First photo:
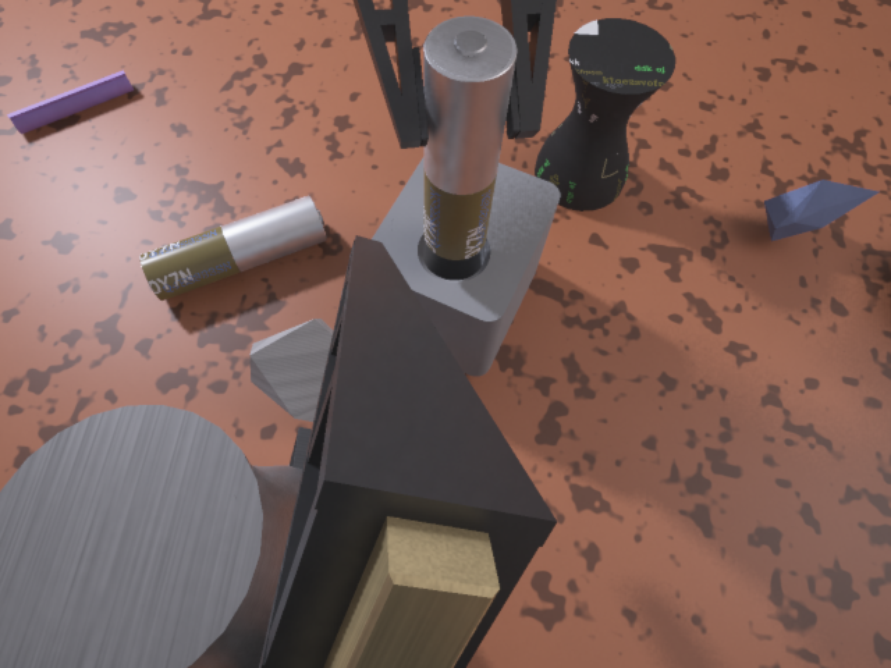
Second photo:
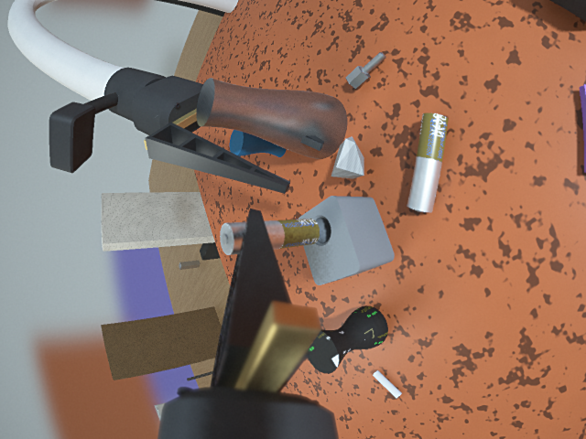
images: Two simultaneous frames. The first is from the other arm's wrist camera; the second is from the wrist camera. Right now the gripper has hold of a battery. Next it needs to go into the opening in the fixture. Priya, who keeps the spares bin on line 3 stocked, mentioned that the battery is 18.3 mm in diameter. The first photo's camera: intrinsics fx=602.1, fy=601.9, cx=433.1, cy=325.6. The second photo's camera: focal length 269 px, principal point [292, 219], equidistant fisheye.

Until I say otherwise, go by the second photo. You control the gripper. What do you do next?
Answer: It's lined up and straight, so slide it straight in.
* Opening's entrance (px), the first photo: [453, 250]
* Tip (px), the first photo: [455, 234]
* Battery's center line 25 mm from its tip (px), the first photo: [459, 178]
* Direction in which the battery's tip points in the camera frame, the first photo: [-0.01, 0.43, 0.90]
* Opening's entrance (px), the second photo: [319, 230]
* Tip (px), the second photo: [311, 231]
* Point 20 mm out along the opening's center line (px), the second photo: [299, 232]
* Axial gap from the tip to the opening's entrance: 0.89 cm
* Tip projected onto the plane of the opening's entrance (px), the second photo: [319, 230]
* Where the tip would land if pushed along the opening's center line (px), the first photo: [454, 250]

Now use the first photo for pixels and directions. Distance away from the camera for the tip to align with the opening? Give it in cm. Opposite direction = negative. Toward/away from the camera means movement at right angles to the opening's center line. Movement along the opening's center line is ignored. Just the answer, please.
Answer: 0.00
